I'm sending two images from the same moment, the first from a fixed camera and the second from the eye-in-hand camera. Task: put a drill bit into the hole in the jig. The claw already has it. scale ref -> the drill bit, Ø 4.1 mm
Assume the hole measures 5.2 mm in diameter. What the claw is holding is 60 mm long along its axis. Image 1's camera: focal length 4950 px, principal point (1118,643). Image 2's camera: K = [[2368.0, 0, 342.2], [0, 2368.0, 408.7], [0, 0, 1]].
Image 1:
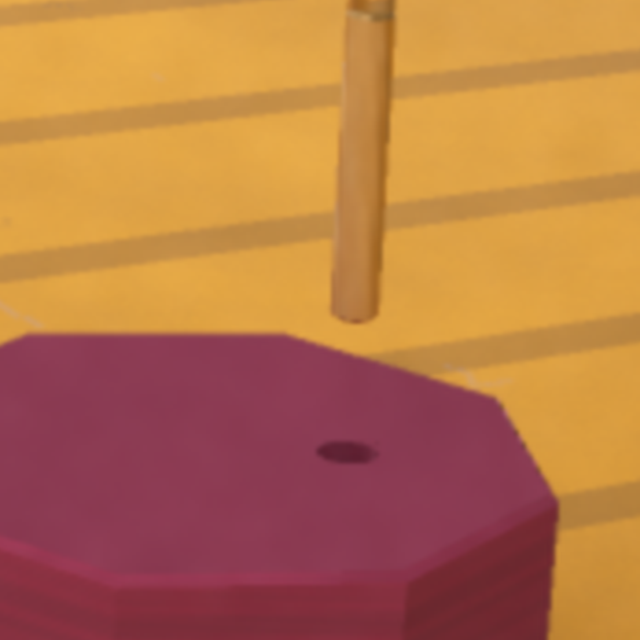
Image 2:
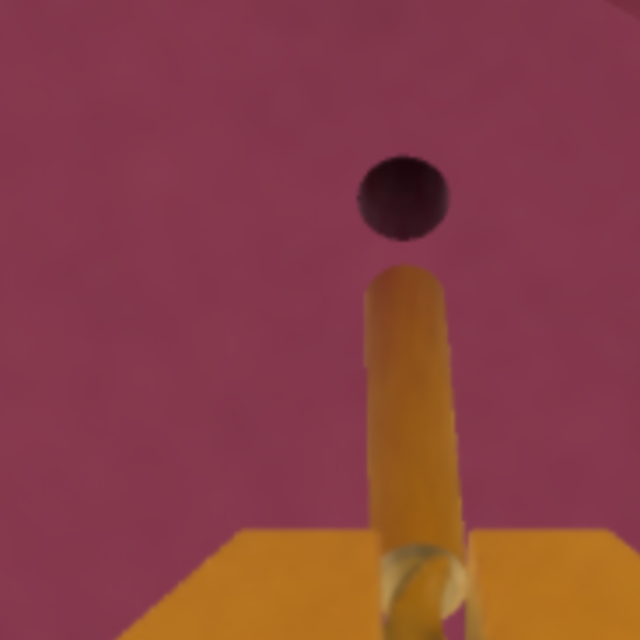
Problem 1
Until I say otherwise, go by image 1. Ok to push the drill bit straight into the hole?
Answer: Yes. It's lined up and straight, so guide it straight in.
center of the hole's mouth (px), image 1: (347,452)
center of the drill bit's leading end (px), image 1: (354,316)
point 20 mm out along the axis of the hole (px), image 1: (361,231)
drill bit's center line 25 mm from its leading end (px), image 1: (369,32)
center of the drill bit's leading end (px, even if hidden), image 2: (404,296)
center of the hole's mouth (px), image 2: (403,198)
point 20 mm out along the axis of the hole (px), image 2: (412,366)
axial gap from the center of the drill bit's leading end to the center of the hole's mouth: 0.0124 m
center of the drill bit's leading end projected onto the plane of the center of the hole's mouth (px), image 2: (399,198)
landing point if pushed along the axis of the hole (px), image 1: (345,451)
